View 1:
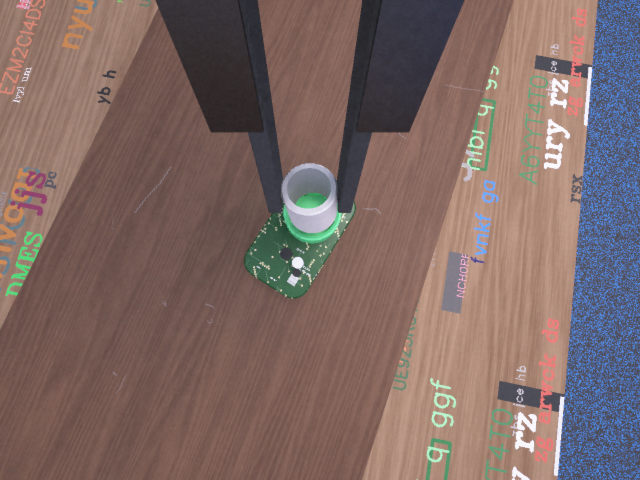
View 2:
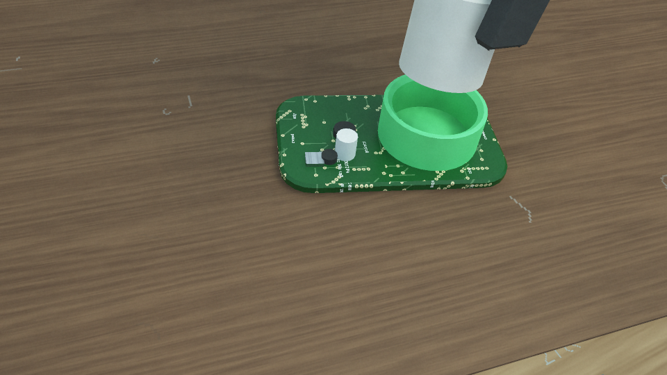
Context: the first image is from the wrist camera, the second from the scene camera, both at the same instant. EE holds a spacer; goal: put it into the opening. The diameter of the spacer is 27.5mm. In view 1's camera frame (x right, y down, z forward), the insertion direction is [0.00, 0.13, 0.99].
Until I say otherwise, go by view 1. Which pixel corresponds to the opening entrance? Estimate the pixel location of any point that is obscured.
(312, 211)
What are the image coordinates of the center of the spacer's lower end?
(312, 210)
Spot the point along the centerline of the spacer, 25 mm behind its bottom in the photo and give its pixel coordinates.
(309, 191)
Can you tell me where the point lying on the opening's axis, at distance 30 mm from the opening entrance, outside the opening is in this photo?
(312, 199)
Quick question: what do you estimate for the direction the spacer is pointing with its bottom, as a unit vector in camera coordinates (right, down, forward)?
[0.07, 0.29, 0.95]
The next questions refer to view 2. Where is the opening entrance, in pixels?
(435, 102)
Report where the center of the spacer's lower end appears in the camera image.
(440, 71)
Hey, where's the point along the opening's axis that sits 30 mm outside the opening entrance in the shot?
(456, 24)
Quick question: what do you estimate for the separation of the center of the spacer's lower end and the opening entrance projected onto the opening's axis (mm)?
13.7 mm
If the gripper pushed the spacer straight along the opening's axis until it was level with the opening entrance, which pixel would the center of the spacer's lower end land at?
(432, 104)
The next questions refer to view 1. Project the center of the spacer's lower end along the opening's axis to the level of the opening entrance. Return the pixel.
(312, 214)
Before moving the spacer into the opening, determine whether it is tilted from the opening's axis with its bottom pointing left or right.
right
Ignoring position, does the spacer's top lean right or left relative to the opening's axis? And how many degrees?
left, 4°
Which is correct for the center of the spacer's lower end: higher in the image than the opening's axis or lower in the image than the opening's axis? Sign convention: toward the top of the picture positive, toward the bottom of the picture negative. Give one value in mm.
-1.8
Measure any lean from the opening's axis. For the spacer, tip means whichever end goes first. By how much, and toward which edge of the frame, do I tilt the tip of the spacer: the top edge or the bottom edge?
9° toward the top edge
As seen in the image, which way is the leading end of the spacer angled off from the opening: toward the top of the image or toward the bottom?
bottom
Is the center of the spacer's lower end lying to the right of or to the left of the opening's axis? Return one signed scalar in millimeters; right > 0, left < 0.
0.0
